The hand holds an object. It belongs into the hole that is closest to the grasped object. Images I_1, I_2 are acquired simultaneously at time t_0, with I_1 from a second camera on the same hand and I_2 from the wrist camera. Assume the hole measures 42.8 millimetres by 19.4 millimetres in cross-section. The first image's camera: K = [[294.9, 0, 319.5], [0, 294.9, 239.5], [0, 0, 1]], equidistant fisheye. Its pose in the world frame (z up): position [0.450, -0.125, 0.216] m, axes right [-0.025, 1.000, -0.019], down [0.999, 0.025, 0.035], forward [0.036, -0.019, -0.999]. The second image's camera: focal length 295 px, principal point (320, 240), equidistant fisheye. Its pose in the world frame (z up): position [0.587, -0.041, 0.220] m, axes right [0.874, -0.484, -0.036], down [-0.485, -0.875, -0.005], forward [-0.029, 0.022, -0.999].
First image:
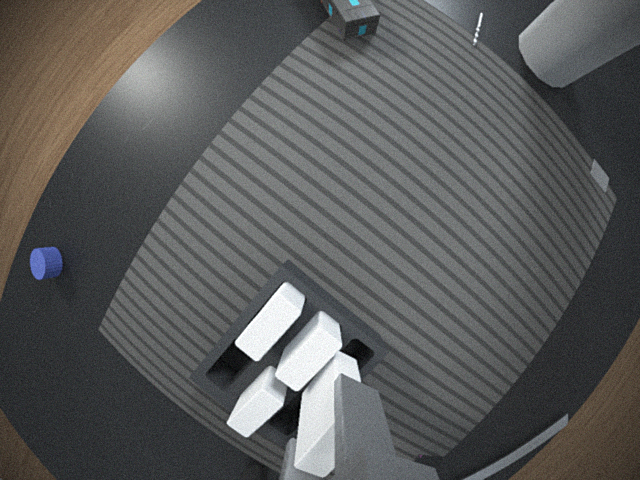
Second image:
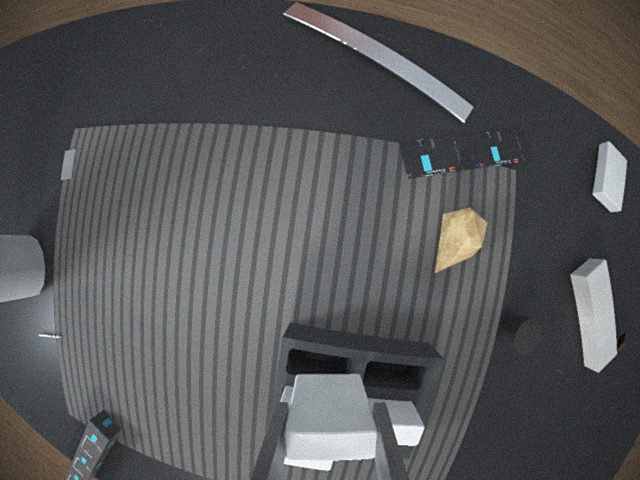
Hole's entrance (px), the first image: (344, 367)
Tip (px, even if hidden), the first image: (328, 378)
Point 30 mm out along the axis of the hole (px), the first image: (347, 390)
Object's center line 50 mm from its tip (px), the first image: (330, 429)
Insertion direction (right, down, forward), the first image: [0.02, -0.04, 1.00]
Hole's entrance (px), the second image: (318, 366)
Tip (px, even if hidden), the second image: (328, 386)
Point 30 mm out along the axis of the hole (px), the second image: (316, 387)
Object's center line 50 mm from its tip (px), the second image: (330, 429)
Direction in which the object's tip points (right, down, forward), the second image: [0.00, 0.03, 1.00]
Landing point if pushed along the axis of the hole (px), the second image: (328, 377)
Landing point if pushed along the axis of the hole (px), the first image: (328, 369)
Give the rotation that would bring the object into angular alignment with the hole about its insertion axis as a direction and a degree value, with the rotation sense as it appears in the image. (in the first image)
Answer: clockwise 10 deg
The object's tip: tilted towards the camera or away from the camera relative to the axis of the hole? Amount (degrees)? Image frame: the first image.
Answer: Towards, 2 degrees
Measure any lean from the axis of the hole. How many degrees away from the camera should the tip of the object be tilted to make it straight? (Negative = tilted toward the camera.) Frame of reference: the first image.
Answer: 2°
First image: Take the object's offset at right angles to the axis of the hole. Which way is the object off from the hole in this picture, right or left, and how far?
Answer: Left, 10 mm
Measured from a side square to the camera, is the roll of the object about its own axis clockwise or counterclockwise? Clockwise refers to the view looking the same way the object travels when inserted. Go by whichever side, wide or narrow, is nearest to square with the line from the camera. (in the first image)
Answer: Clockwise
